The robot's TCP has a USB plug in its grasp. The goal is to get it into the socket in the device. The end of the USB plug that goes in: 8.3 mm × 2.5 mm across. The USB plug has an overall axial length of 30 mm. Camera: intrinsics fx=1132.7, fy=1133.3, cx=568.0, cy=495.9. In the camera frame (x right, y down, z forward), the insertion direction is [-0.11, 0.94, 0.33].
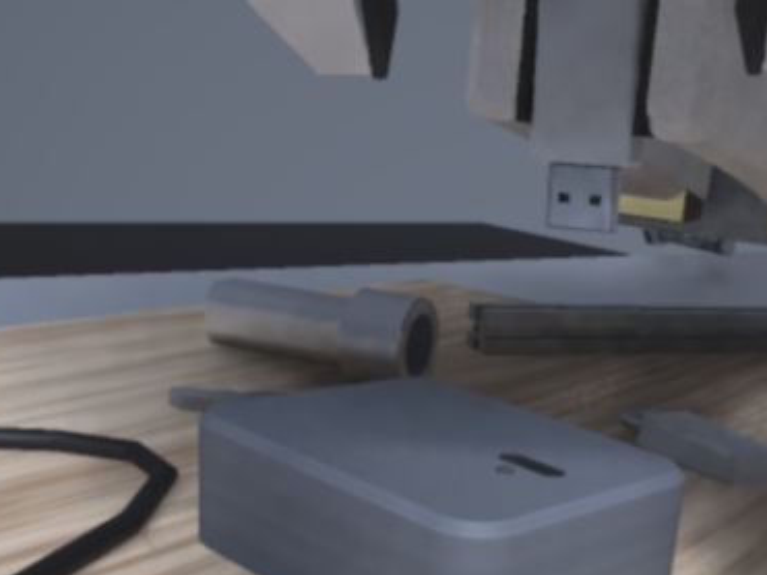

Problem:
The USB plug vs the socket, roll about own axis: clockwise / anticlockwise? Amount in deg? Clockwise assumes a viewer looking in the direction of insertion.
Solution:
21° anticlockwise

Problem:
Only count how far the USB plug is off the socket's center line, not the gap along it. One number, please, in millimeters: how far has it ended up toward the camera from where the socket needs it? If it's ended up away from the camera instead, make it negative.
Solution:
-7.7 mm

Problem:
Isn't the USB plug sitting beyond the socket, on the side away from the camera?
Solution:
Yes

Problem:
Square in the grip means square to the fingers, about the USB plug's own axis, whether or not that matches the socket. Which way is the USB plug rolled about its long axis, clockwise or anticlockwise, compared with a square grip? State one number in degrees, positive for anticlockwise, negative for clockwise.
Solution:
0

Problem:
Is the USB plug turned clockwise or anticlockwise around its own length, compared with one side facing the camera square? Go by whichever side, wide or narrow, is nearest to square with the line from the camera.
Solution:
Clockwise

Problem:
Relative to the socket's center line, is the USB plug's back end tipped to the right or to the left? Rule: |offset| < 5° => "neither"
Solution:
neither

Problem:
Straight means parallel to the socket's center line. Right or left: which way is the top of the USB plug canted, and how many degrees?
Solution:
Left, 2 degrees

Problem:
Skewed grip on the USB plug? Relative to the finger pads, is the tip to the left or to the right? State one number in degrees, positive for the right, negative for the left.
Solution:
3

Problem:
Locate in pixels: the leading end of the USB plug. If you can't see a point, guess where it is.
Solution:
[581, 229]

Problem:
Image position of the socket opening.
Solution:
[531, 465]

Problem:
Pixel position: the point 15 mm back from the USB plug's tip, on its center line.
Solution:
[590, 87]

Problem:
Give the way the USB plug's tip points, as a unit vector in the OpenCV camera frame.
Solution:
[-0.07, 0.96, 0.28]

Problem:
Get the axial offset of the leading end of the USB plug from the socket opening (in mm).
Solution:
25.5

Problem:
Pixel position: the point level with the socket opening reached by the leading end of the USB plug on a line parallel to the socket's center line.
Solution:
[556, 447]
